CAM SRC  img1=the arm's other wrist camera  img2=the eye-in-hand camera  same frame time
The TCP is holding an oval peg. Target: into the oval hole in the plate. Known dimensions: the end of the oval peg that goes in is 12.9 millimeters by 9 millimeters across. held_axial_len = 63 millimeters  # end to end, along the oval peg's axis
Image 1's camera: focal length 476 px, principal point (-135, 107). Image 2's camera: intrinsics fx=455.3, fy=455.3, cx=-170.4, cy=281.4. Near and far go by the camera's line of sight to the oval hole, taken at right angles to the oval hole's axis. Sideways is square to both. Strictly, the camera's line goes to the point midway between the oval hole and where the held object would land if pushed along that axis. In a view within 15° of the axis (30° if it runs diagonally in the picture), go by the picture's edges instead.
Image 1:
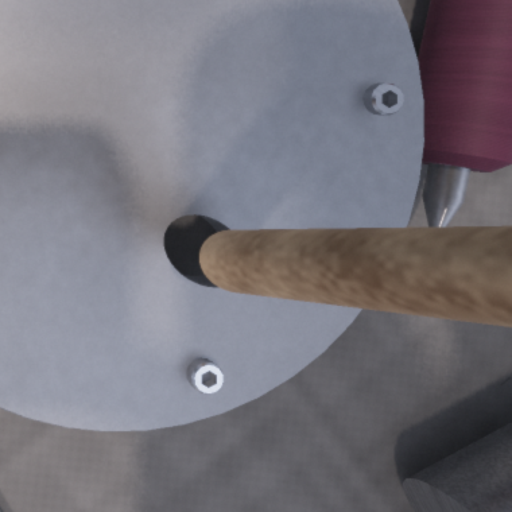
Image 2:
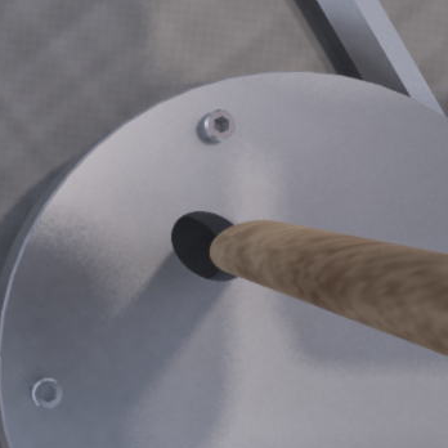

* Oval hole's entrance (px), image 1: (204, 251)
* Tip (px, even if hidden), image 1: (232, 260)
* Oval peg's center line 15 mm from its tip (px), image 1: (345, 266)
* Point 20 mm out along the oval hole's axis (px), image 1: (322, 301)
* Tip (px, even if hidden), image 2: (252, 247)
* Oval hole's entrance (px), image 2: (210, 246)
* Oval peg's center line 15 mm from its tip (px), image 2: (339, 272)
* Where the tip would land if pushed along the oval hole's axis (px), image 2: (215, 250)
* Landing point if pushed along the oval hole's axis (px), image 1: (200, 246)
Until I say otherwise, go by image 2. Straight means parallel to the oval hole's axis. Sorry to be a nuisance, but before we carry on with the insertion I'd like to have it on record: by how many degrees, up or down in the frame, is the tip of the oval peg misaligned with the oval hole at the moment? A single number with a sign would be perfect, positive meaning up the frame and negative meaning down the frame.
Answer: +15°
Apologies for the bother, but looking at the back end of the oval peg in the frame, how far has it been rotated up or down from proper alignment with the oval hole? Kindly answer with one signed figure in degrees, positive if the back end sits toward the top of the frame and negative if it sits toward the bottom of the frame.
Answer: -15°
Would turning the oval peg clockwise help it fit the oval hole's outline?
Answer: Yes.
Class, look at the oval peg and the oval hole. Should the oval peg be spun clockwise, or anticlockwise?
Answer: clockwise
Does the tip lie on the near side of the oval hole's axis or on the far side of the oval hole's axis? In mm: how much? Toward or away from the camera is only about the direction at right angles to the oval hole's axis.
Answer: 0.7 mm to the far side
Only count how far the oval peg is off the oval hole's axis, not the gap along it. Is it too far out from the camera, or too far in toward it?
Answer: Too far out from the camera, 0.7 mm.
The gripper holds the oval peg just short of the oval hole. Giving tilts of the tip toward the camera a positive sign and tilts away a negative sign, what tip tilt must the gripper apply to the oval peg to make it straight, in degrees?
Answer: +11°
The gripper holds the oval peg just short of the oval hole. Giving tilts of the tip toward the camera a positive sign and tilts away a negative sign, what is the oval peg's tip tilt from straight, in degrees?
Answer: -11°
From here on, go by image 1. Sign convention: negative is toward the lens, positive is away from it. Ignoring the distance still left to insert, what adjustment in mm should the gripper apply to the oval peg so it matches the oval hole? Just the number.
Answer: 1.0
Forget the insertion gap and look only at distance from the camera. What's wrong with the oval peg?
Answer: Too close to the camera.
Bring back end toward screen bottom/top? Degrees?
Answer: Toward screen bottom, 18°
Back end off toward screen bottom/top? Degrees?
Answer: Toward screen top, 18°
